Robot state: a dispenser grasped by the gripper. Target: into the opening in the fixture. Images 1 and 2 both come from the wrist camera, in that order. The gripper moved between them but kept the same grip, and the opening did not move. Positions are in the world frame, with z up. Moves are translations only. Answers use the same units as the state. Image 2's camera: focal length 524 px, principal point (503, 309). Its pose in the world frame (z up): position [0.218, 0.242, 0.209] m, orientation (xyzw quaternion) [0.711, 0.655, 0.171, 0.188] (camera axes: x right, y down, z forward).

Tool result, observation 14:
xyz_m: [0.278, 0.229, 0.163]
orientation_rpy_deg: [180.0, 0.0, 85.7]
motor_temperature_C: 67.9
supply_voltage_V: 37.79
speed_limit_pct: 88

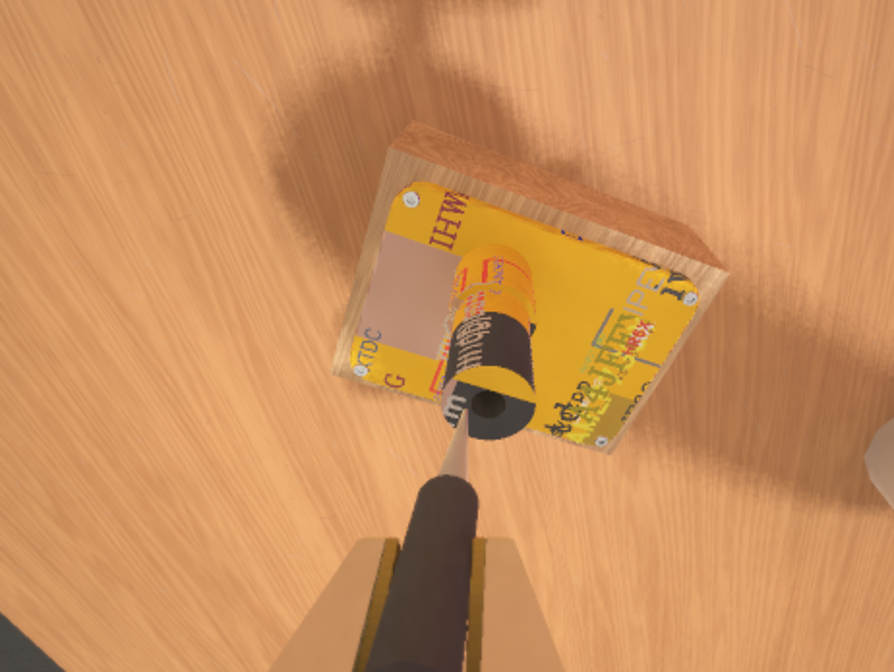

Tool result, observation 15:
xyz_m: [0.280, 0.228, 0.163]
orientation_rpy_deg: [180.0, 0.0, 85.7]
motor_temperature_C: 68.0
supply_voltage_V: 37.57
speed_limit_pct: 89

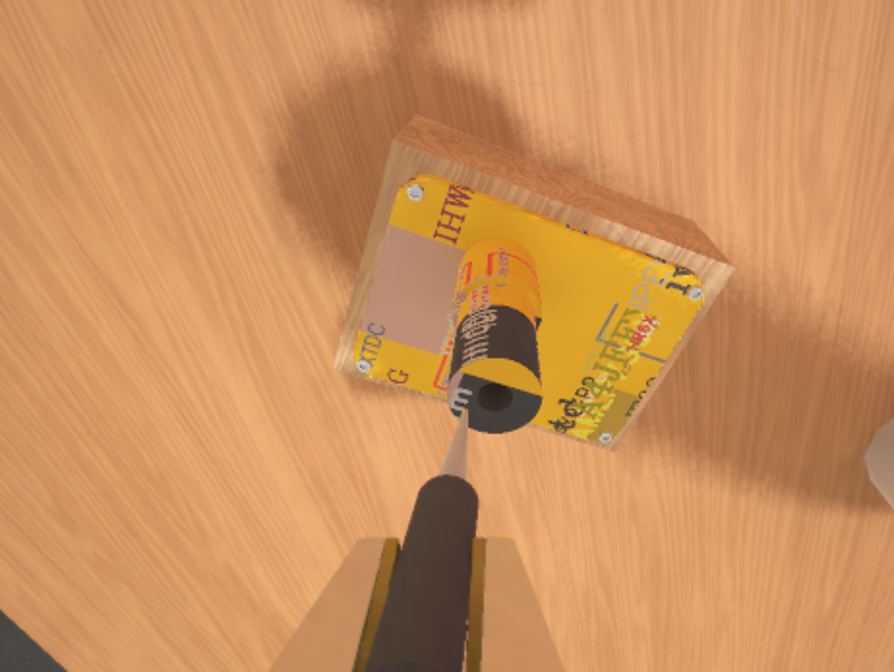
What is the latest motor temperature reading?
68.0 C
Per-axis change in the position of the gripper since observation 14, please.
[0.002, -0.001, 0.000]
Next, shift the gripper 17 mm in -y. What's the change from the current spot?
[0.000, -0.017, 0.000]
